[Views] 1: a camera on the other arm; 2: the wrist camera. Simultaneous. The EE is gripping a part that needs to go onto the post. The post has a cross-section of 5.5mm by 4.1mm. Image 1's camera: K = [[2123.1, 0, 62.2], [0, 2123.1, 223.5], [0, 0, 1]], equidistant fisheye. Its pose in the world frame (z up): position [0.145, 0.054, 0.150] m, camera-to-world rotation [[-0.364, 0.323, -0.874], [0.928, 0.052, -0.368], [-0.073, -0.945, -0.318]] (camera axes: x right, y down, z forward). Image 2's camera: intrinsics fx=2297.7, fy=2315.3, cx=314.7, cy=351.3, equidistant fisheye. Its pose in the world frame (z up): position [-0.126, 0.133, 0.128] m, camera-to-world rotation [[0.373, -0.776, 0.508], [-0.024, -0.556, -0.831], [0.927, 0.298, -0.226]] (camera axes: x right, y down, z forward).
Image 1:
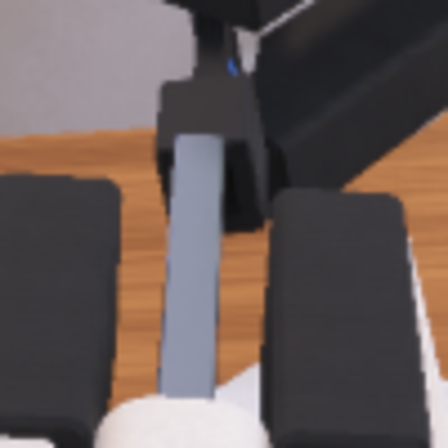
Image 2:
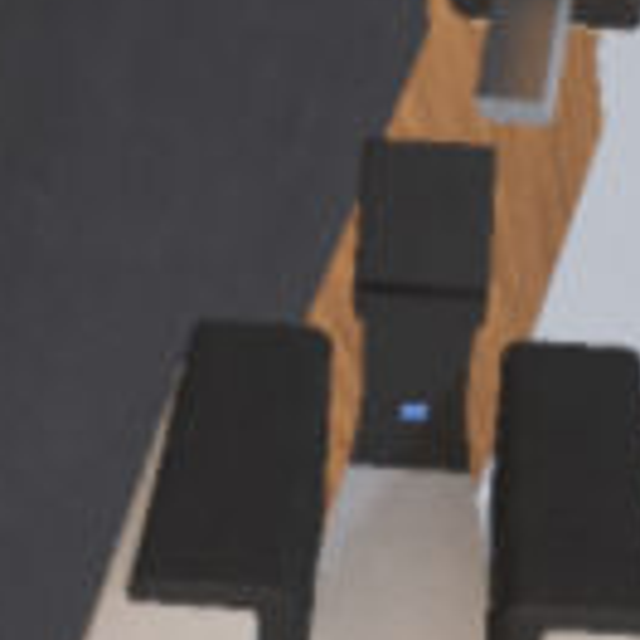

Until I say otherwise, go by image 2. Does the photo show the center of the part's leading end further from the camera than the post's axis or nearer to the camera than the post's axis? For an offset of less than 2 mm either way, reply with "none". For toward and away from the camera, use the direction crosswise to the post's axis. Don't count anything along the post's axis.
none
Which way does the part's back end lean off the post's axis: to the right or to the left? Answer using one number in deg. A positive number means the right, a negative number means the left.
7
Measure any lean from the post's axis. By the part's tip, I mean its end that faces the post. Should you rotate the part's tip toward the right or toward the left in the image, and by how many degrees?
Toward the right, 7°
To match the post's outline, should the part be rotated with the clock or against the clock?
against
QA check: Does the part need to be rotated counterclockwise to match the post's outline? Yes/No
Yes
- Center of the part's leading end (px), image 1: [210, 192]
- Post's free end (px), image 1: [198, 164]
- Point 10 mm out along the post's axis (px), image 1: [201, 113]
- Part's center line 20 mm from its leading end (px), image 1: [216, 73]
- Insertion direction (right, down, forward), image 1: [-0.08, 0.48, -0.88]
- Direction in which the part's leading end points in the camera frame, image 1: [-0.09, 0.58, -0.81]
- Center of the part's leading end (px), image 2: [429, 162]
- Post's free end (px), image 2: [512, 111]
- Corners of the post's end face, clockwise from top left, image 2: [472, 96], [544, 103], [551, 126], [481, 119]
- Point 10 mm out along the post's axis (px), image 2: [490, 232]
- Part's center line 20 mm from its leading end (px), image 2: [413, 416]
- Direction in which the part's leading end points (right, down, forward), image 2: [0.08, -0.94, 0.33]
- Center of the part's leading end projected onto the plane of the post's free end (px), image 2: [441, 99]
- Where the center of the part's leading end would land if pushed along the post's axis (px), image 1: [208, 220]
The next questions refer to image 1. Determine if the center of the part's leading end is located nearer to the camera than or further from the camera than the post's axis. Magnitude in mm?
5.4 mm further
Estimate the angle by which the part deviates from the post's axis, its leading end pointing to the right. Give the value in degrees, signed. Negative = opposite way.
0
